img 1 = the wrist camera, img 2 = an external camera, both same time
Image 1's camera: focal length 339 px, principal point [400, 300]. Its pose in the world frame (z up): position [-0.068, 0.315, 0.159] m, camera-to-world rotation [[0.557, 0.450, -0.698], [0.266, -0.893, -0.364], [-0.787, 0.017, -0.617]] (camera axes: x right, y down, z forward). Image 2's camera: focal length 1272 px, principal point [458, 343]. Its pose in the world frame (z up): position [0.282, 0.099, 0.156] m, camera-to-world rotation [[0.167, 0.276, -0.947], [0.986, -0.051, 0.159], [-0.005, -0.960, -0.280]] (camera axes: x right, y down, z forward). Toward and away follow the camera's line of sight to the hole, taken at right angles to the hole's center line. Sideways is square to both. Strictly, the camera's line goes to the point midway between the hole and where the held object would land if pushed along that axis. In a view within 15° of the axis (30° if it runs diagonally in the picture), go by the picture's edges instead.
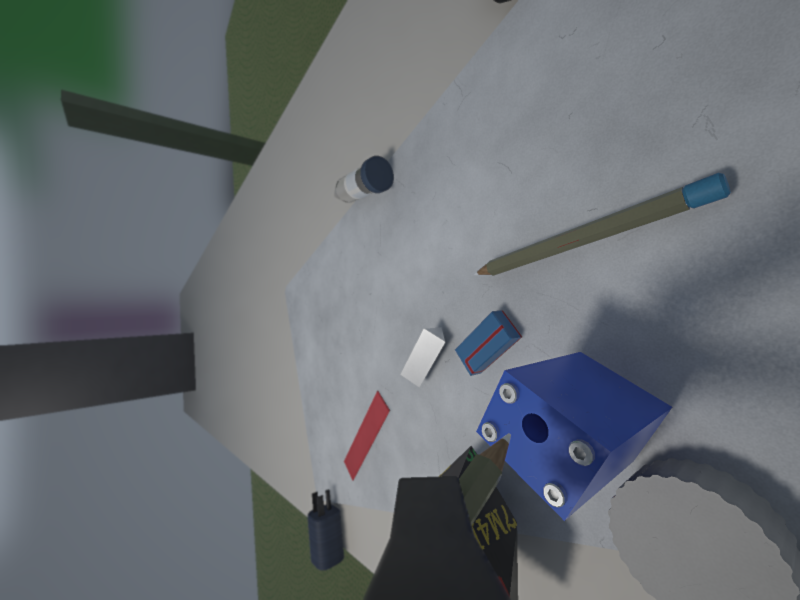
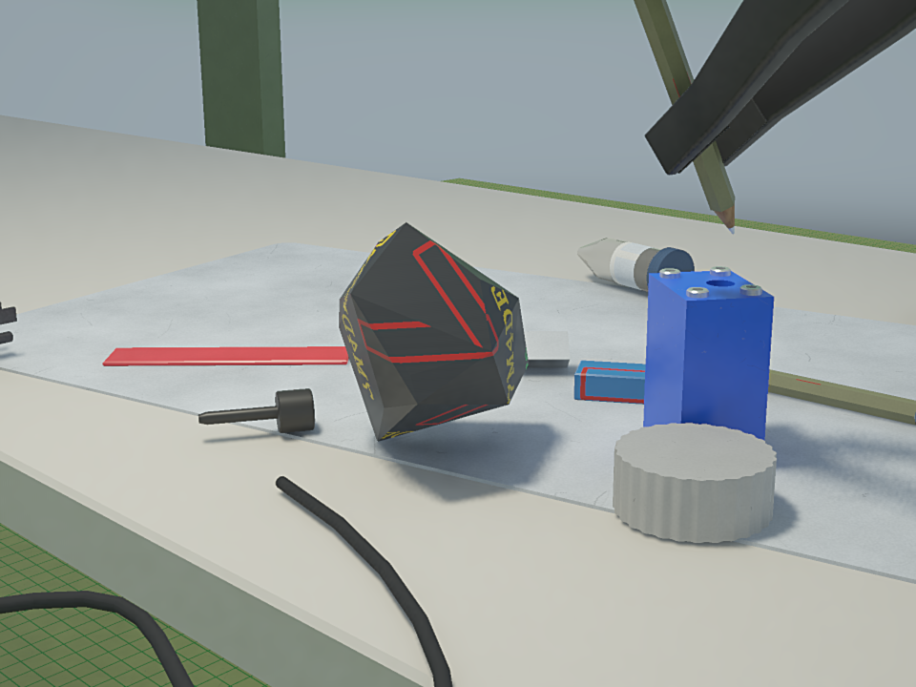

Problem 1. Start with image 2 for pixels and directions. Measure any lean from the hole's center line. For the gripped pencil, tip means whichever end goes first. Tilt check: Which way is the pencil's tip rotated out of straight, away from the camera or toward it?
The tip is rotated 24° away from the camera.

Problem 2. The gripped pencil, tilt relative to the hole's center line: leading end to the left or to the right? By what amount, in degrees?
right, 19°

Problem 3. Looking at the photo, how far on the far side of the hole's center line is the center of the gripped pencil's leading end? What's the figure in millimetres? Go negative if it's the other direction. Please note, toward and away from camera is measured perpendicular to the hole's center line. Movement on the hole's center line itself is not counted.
0.9

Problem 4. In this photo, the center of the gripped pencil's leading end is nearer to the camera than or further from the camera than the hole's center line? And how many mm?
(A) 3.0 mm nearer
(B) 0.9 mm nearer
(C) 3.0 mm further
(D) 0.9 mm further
D

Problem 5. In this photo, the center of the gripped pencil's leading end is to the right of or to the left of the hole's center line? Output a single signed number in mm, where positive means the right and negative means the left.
3.2

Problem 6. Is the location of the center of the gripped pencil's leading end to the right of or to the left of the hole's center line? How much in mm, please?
right, 3.2 mm
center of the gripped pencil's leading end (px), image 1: [509, 434]
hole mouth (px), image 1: [534, 428]
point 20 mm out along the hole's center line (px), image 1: [497, 445]
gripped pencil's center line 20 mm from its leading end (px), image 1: [472, 491]
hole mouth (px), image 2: [720, 283]
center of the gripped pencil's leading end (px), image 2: [733, 233]
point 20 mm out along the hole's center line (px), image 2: [723, 222]
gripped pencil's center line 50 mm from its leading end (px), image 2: [686, 102]
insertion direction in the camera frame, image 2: [0.00, 0.96, 0.28]
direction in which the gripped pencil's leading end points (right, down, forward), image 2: [0.40, 0.74, 0.54]
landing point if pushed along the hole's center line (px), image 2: [730, 283]
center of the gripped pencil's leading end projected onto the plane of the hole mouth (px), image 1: [540, 420]
